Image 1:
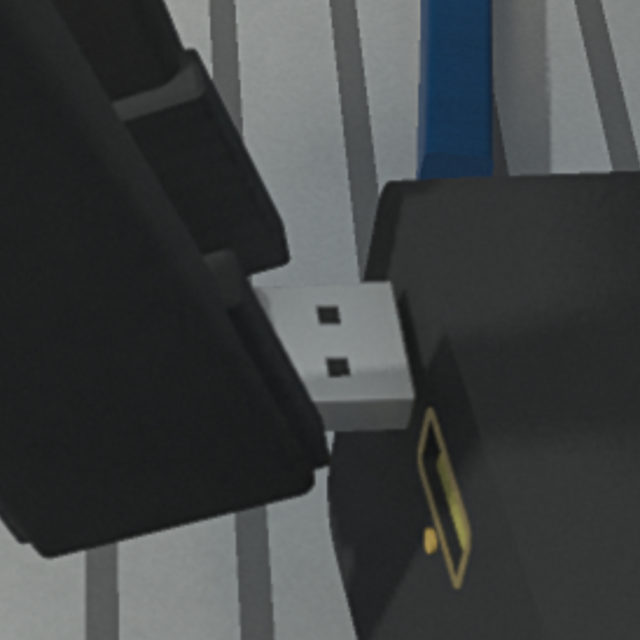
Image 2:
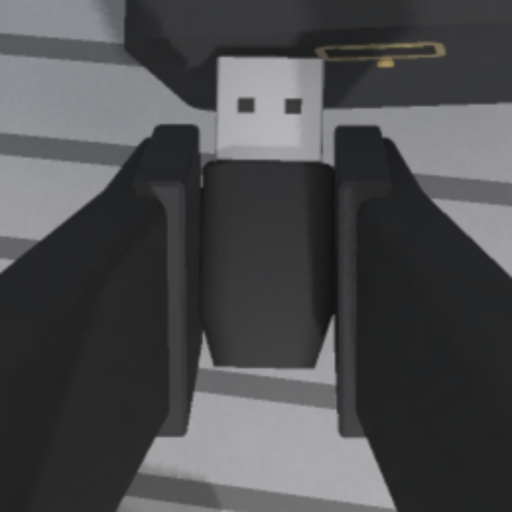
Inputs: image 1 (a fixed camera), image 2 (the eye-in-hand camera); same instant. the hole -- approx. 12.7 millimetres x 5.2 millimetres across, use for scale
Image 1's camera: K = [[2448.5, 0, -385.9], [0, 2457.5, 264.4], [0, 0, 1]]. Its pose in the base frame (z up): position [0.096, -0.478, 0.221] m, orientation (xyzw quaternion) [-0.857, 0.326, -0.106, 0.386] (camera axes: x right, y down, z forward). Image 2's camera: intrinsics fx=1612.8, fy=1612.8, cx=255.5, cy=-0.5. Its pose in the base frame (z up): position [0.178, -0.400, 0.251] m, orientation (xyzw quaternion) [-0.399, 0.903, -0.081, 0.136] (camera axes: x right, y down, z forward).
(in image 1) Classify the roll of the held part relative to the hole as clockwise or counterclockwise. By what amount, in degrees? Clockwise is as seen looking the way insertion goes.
clockwise, 9°
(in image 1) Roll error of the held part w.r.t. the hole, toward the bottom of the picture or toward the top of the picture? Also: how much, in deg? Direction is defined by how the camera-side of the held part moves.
down, 9°
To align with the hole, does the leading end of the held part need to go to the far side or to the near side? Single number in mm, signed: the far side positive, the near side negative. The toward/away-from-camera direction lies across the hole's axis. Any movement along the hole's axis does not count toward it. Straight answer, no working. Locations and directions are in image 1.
-5
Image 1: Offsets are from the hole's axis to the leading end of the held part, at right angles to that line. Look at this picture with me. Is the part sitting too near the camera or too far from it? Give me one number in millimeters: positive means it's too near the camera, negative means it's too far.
-5 mm
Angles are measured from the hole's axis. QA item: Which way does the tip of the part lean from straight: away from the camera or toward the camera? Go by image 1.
The tip leans 3° toward the camera.
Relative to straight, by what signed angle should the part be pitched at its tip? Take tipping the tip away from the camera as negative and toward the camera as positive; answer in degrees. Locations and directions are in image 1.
-3°
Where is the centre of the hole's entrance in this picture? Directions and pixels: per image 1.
[443, 496]
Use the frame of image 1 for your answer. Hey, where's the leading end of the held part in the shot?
[400, 354]
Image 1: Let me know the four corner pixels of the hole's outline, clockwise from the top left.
[430, 416], [467, 536], [456, 579], [421, 459]
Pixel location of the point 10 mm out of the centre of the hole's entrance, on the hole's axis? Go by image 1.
[316, 500]
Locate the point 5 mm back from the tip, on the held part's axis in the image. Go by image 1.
[338, 356]
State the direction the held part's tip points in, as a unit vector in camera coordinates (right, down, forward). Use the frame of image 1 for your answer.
[0.99, -0.04, -0.11]
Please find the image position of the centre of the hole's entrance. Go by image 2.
[380, 51]
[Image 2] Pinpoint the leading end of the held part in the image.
[271, 59]
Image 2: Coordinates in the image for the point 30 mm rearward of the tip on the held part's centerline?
[265, 327]
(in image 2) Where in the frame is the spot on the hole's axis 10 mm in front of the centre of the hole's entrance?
[382, 137]
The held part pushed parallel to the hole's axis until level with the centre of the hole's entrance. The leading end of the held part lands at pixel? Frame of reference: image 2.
[271, 48]
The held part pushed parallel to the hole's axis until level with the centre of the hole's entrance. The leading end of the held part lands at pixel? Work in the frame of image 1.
[417, 353]
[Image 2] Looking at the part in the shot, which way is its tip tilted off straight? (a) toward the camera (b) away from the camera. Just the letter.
a
